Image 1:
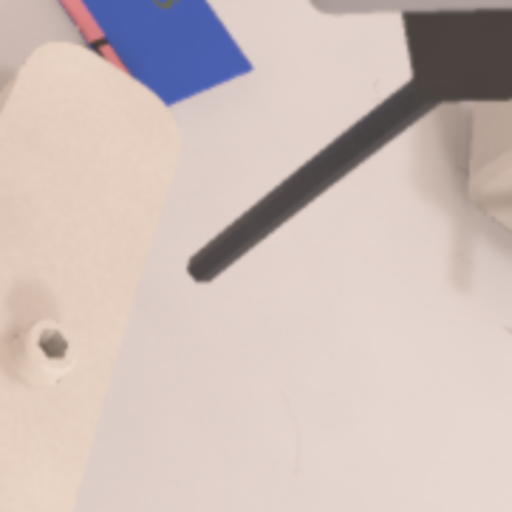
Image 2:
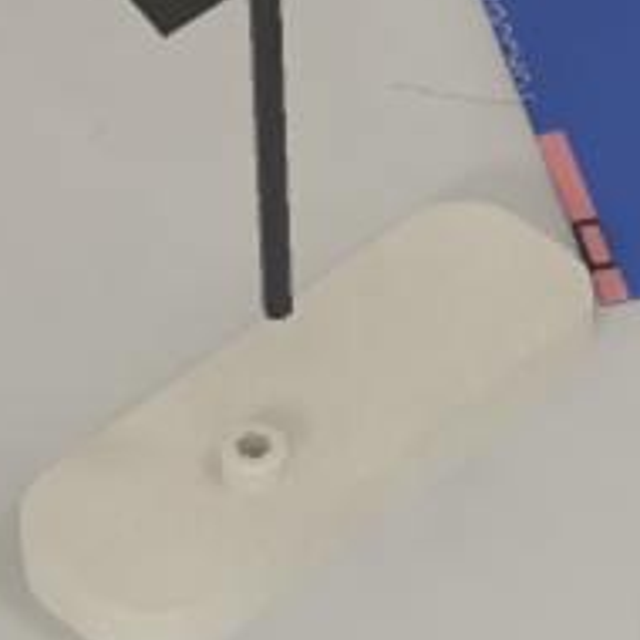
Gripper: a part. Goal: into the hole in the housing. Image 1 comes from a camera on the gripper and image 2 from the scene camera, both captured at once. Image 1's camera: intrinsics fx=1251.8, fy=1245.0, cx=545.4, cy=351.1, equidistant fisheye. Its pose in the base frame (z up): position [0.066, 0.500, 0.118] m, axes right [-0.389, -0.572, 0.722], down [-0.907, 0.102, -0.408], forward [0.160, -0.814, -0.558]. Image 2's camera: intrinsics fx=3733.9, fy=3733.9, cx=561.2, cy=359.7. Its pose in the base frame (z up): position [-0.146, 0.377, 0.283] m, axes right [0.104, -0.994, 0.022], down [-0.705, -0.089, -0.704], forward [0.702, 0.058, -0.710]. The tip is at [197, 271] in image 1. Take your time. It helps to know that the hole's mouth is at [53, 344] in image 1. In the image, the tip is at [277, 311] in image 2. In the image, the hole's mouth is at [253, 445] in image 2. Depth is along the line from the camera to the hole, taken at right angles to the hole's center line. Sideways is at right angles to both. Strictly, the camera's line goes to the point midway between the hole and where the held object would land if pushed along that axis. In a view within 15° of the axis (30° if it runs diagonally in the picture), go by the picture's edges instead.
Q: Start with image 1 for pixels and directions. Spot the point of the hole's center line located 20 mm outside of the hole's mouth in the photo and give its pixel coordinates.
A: [149, 256]
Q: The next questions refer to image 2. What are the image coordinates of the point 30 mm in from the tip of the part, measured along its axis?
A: [267, 73]
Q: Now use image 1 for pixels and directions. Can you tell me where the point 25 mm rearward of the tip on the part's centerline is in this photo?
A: [367, 136]
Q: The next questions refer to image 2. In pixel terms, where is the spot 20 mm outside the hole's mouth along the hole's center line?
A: [246, 302]
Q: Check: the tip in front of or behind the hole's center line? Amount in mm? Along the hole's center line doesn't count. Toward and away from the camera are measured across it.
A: in front, 3.4 mm
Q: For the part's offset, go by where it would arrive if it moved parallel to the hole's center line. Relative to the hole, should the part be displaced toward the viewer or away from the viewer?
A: Away from the viewer
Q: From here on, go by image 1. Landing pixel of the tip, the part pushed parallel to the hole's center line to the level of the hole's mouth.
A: [88, 364]
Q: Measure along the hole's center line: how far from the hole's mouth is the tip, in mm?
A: 21.8 mm
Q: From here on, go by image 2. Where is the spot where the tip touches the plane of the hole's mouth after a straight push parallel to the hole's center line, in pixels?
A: [284, 468]
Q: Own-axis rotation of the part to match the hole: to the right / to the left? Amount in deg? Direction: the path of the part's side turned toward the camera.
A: left, 2.8°
